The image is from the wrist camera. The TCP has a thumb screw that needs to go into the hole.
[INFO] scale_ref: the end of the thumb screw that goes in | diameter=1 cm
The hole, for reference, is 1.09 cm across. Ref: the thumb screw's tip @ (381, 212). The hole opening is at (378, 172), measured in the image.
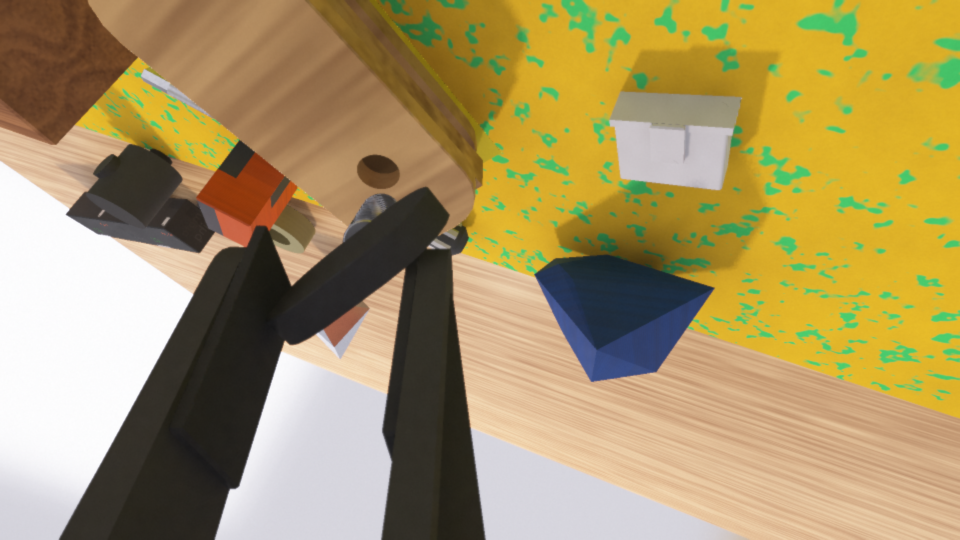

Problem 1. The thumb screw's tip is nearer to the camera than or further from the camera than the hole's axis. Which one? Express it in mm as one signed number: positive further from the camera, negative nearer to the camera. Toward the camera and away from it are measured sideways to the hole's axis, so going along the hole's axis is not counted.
3.9
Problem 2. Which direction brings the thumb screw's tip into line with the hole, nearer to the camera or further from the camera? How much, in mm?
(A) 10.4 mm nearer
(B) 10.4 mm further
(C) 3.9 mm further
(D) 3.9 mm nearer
D
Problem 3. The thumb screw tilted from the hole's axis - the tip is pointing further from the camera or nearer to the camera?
further
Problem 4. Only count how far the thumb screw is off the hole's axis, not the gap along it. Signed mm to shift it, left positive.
2.9 mm
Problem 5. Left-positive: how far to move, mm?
2.9 mm
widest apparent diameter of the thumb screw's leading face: 39 px
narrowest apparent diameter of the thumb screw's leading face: 37 px
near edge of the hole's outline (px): (381, 155)
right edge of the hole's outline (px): (399, 177)
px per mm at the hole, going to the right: 4.0
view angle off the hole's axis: 39°
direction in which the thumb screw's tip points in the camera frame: [-0.06, -0.35, 0.94]
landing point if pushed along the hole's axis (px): (387, 186)
